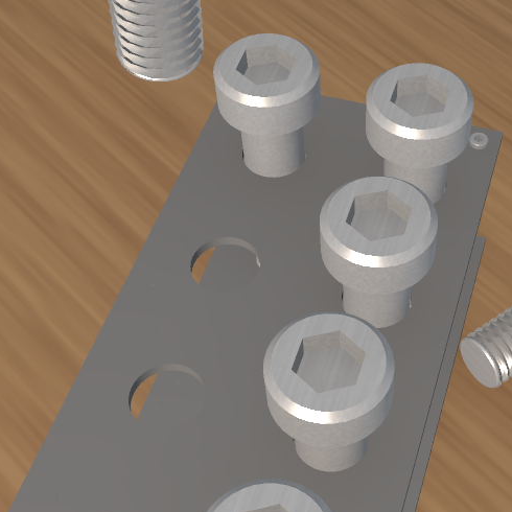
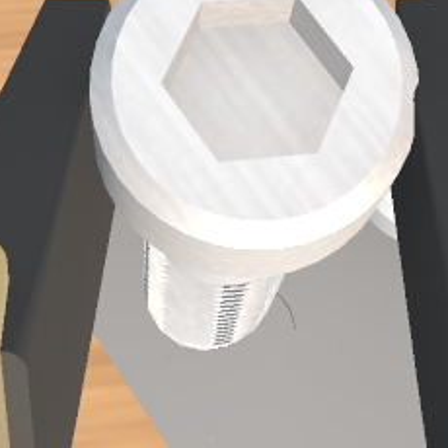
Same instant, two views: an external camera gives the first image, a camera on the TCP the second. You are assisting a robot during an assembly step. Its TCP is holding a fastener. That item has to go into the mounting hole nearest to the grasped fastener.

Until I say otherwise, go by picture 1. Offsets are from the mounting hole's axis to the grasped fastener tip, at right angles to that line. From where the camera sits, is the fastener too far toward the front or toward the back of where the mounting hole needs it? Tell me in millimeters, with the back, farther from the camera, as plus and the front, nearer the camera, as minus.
+1.4 mm
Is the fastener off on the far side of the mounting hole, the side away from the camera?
Yes
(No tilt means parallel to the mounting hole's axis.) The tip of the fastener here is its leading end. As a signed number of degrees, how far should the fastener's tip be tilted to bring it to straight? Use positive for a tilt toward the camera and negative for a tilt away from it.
+4°
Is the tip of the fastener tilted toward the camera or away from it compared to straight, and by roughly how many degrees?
Away from the camera, 4°
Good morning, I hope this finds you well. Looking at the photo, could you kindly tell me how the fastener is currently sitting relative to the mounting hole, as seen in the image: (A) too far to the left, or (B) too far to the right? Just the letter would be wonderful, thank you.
A
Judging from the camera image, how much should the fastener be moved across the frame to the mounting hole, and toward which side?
5.2 mm toward the right
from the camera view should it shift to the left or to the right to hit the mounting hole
to the right
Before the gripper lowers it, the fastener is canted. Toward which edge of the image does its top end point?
Right
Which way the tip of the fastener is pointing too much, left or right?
It points too much to the left.
